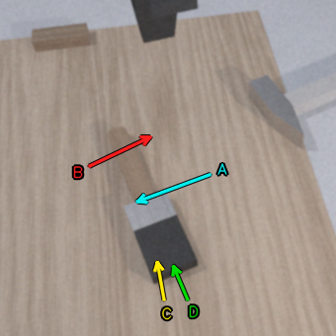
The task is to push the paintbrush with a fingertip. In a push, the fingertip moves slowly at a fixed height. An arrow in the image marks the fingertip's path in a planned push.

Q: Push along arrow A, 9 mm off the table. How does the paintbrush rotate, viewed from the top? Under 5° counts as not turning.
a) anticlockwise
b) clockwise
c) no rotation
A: a
